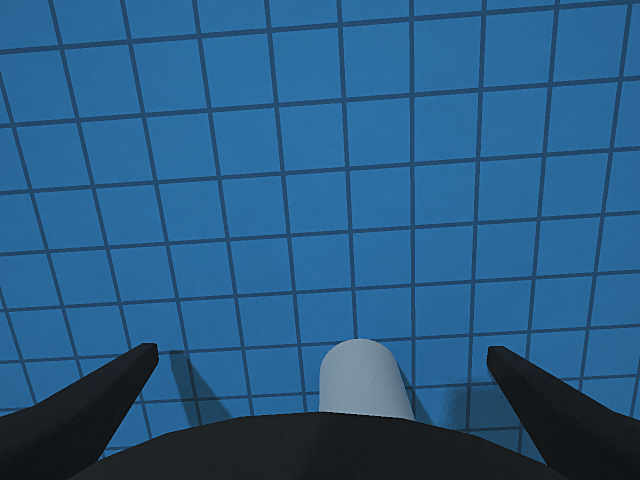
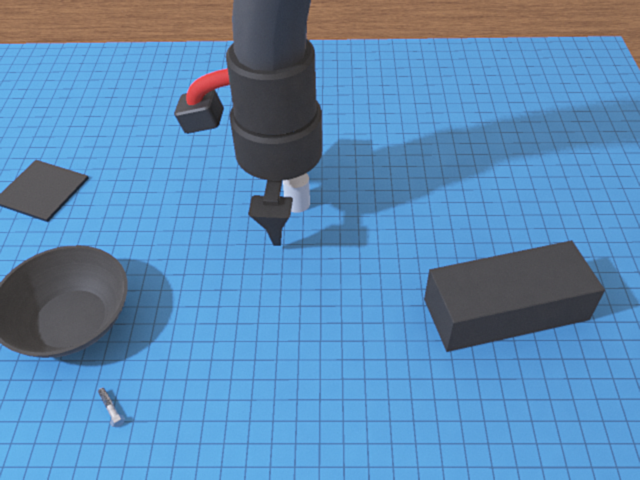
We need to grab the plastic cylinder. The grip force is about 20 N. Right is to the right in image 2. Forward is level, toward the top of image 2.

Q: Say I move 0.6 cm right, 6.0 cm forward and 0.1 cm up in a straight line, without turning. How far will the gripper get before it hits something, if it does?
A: About 5.1 cm
